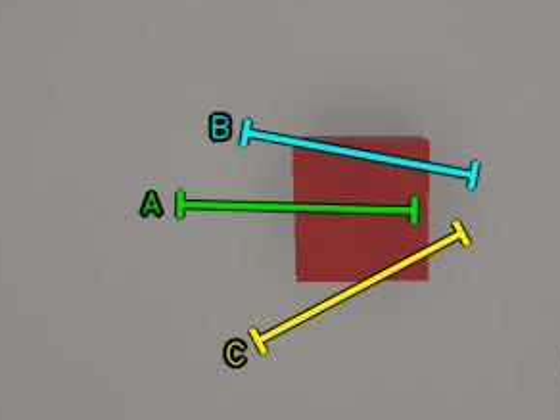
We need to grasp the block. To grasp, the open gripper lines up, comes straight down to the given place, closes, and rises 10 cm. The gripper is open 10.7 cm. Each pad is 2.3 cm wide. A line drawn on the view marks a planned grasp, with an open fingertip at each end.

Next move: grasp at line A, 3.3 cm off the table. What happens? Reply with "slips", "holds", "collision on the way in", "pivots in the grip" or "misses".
collision on the way in
